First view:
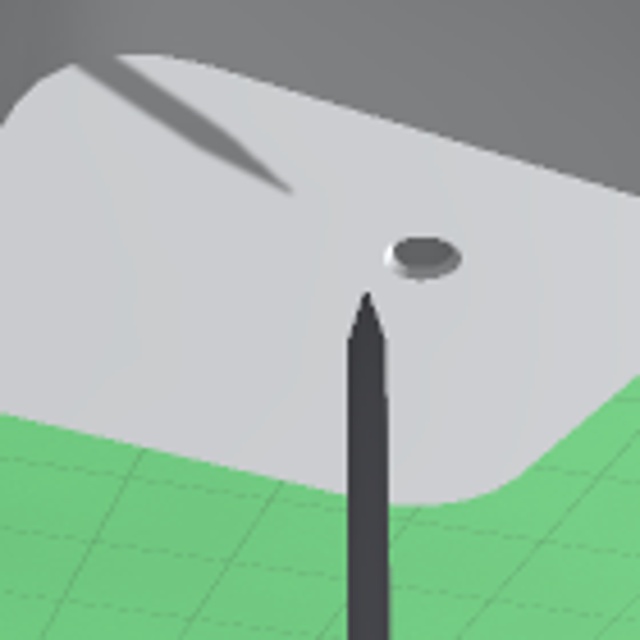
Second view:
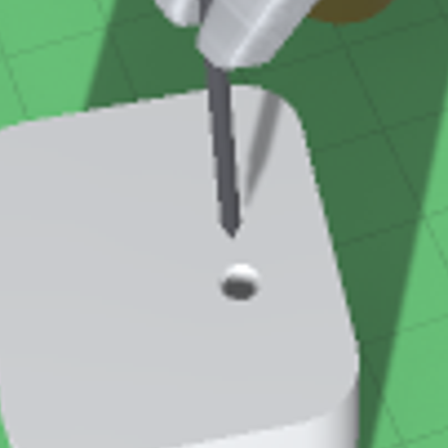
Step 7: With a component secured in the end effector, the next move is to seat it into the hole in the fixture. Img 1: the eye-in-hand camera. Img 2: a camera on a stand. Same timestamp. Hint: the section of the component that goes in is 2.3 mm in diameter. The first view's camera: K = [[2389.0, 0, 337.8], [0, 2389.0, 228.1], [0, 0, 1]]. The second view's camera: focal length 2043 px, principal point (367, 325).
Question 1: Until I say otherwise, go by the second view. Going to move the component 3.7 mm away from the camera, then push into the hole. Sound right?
Not yet. That move goes the wrong way. Shift the component 3.7 mm toward the camera. Then slide it straight in.
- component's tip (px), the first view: (366, 293)
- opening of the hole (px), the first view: (422, 258)
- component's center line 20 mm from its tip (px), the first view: (368, 610)
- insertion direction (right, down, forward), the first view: [0.00, -0.83, 0.56]
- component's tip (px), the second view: (232, 238)
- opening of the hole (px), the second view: (240, 282)
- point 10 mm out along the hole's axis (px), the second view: (235, 235)
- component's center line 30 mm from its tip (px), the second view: (217, 77)
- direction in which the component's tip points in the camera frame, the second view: [-0.01, 0.49, 0.87]
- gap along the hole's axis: 3.5 mm
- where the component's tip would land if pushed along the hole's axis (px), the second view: (233, 254)
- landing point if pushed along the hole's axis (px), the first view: (366, 243)
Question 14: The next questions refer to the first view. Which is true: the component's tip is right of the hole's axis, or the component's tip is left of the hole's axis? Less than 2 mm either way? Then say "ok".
left
